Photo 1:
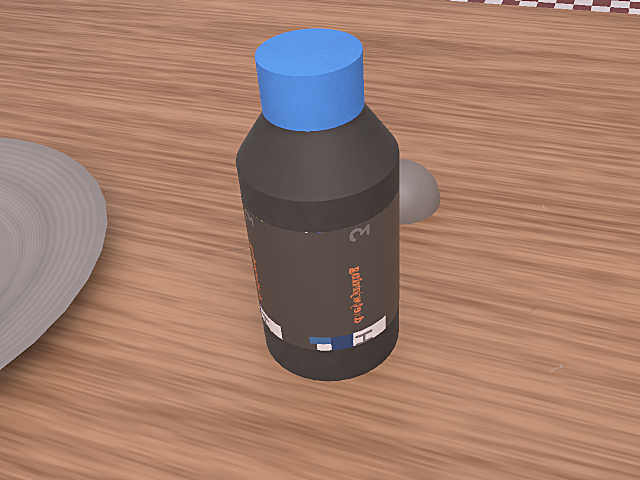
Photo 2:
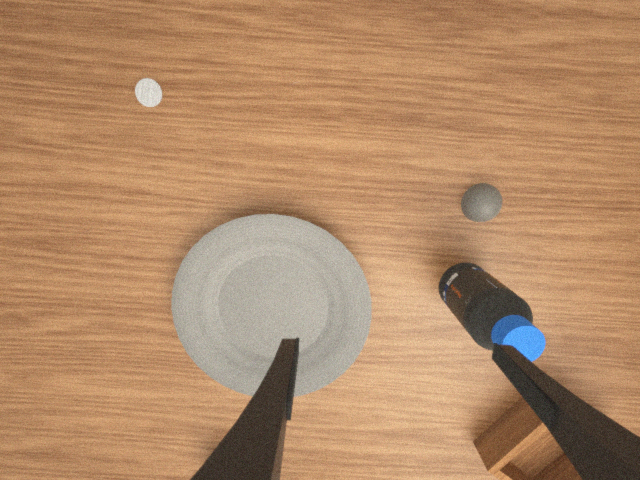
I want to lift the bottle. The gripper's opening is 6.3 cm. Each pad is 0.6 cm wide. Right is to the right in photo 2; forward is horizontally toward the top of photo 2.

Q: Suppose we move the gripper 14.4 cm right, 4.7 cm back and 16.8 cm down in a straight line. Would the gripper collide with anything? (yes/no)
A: yes
